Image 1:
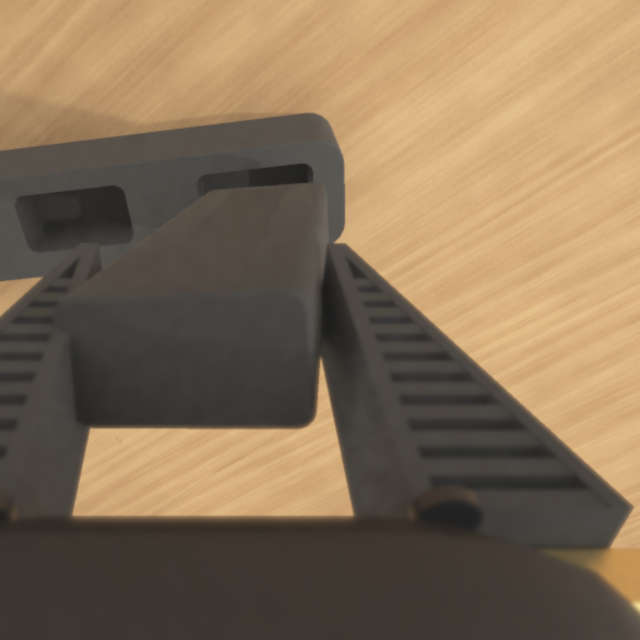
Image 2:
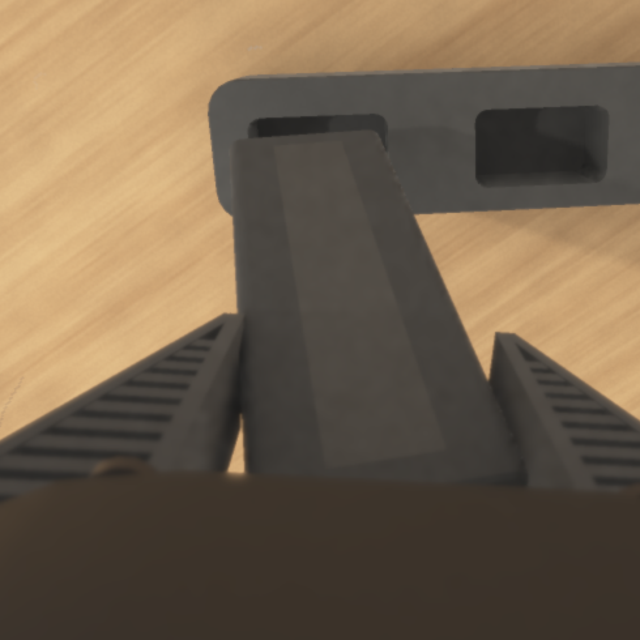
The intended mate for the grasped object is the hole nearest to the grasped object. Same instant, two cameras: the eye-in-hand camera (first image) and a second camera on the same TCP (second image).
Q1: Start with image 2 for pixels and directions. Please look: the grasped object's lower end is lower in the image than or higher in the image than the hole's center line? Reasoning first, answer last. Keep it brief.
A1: Tip at (307, 171), hole at (320, 156)
Gap along the axis ≈ 15.0 mm
Pushed straight in, it lands at (311, 161)
Its miss has a component of 4.9 px down in the image
Scale that way ≈ 4.34 px/mm
Offset = 4.9 / 4.34 = 1.1 mm
=> lower

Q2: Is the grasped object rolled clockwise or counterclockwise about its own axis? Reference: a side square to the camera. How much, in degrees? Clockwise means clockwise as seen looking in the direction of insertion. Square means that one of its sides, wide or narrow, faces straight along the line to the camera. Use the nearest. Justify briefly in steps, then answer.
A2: Across its tip, its midline runs from (235, 177) to (377, 166)
Square to the camera, that would run from (237, 186) to (376, 157)
So it's rolled about 8° clockwise
=> clockwise, 8°

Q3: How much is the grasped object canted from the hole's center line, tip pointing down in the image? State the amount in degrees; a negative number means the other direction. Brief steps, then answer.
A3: Tip at (307, 171)
50 mm back along its center line: (340, 311)
If it were straight, that would be at (289, 226)
The difference has a component of 90.9 px down in the image
At about 6.24 px/mm, that's 90.9 / 6.24 = 14.6 mm
Its rear end leans asin(14.6 / 50) = 17° that way, so its tip points up in the image
=> -17

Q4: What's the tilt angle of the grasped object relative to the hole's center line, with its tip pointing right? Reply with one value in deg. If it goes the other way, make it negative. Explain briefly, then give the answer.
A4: Tip at (307, 171)
50 mm back along its center line: (340, 311)
If it were straight, that would be at (289, 226)
The difference has a component of 46.3 px right
At about 6.56 px/mm, that's 46.3 / 6.56 = 7.1 mm
Its rear end leans asin(7.1 / 50) = 8° that way, so its tip points left
=> -8

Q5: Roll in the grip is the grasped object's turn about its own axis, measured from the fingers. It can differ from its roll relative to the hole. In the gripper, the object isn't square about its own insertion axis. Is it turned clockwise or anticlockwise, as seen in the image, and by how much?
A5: anticlockwise, 6°

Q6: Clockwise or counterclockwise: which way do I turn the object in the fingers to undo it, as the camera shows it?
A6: clockwise

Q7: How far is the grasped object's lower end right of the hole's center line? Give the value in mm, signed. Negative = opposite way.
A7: -2.0

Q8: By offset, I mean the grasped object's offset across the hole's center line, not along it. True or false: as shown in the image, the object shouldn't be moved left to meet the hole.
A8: True
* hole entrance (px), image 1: (256, 199)
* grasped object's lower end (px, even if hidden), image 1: (266, 220)
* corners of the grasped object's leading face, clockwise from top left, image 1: (206, 192), (324, 183), (326, 248), (212, 254)
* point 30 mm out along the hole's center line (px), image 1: (261, 253)
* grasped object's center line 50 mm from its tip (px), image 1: (237, 269)
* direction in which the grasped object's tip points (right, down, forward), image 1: [0.19, -0.32, 0.93]
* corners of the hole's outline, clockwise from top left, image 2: (246, 118), (387, 113), (390, 192), (253, 198)
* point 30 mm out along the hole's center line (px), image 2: (314, 178)
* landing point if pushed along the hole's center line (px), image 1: (263, 195)
